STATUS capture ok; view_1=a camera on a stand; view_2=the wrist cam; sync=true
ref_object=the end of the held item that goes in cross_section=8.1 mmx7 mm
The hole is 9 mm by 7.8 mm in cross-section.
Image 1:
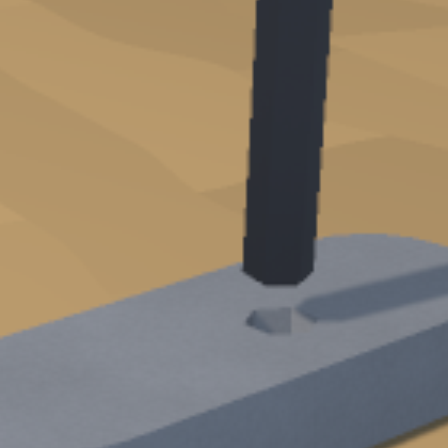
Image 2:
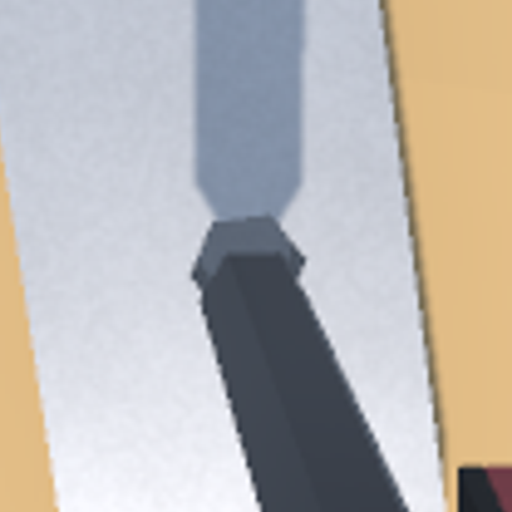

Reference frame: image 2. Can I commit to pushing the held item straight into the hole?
Not yet. Tilt the held item's tail end 3 degrees left, pivoting on its tip. Roll it 8 degrees counterclockwise, as seen from its tail end. Shift the held item 0.9 mm toward the top of the picture. Then guide it straight in.
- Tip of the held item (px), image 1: (277, 275)
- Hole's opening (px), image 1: (281, 320)
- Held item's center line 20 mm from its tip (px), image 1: (288, 105)
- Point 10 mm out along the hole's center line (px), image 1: (284, 238)
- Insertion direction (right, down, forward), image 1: [0.01, 0.93, 0.36]
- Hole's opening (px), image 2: (248, 268)
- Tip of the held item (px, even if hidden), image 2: (253, 297)
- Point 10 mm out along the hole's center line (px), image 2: (254, 300)
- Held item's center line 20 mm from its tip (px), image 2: (281, 370)
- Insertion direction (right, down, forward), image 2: [0.00, -0.16, 0.99]
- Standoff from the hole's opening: 5.7 mm
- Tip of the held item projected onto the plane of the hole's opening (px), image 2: (249, 279)
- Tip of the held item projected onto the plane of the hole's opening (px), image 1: (276, 322)
